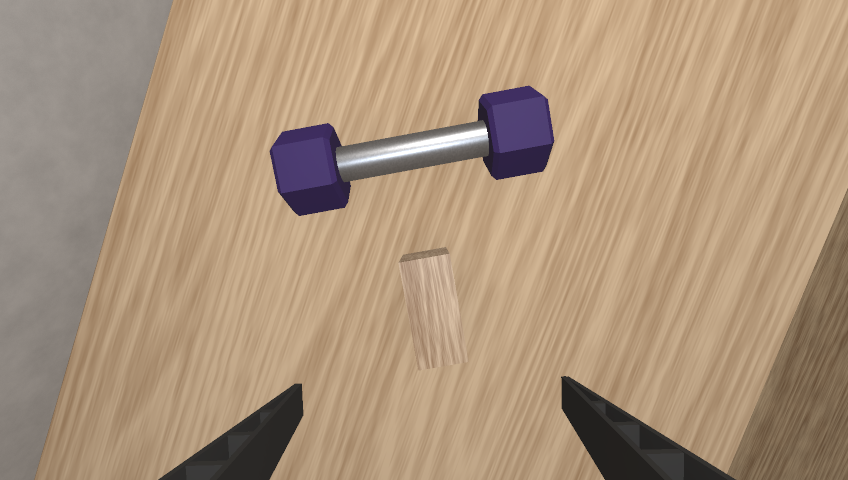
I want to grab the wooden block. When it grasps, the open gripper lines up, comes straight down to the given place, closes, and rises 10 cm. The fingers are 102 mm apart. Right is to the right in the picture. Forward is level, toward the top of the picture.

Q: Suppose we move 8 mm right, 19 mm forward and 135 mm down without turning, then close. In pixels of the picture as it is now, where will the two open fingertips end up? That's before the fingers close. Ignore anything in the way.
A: (371, 286) and (509, 282)

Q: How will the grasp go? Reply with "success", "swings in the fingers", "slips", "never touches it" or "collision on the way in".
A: success

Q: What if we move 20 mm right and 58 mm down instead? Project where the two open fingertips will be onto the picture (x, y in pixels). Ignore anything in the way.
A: (373, 348) and (560, 343)

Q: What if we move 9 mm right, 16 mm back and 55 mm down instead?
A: (352, 378) and (541, 373)

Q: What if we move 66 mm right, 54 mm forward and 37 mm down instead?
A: (462, 253) and (675, 246)

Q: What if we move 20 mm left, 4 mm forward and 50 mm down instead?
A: (294, 346) and (490, 340)
